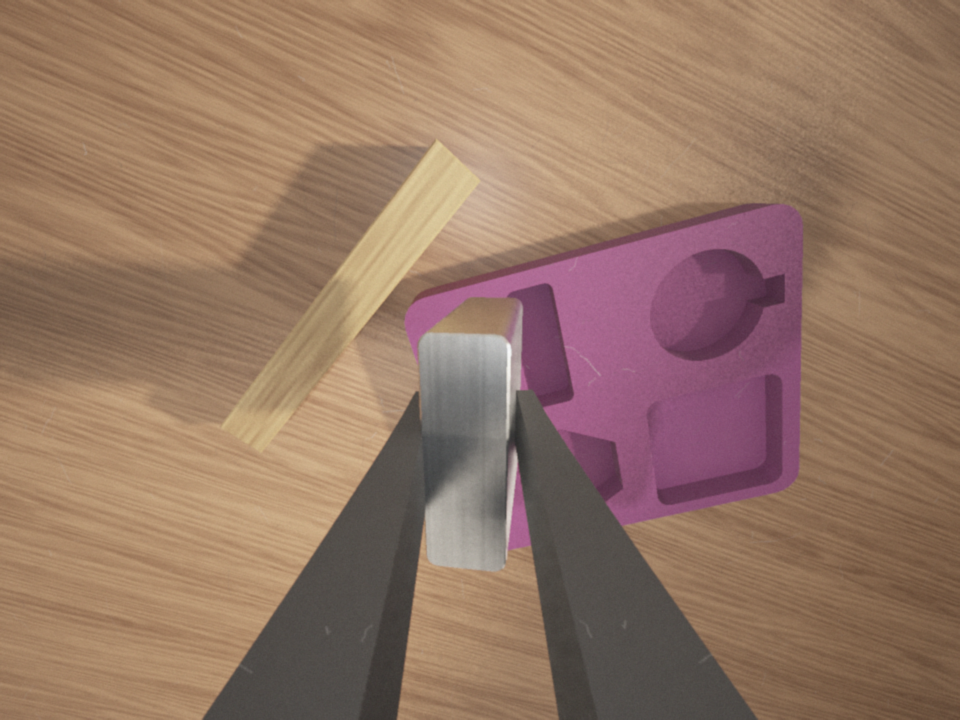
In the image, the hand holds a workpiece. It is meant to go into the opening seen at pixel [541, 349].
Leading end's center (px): [492, 381]
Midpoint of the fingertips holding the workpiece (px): [474, 415]
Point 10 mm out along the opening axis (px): [546, 359]
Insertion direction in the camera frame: [-0.02, -0.37, 0.93]
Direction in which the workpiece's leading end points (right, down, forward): [0.14, -0.28, 0.95]
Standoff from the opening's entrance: 3.92 cm
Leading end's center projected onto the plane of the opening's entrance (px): [487, 335]
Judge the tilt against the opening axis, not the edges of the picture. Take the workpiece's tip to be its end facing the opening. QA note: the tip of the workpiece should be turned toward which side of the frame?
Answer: Left
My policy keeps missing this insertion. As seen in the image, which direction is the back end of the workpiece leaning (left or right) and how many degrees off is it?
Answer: Left, 7 degrees
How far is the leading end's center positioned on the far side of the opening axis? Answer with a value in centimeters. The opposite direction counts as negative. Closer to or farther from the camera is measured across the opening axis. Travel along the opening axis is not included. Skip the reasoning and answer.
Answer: -1.07
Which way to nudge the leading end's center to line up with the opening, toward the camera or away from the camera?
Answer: Away
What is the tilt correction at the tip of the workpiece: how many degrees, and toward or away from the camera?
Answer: 8° toward the camera
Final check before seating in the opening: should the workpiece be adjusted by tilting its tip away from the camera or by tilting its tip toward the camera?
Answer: It should be adjusted by tilting its tip 8° toward the camera.
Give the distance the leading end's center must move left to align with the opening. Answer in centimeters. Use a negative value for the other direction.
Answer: -1.72
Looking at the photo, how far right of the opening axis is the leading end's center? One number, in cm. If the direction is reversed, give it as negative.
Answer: -1.72
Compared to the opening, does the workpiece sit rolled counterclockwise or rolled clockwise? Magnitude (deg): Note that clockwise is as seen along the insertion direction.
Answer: Clockwise, 14 degrees
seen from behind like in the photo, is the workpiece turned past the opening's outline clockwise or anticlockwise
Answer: clockwise
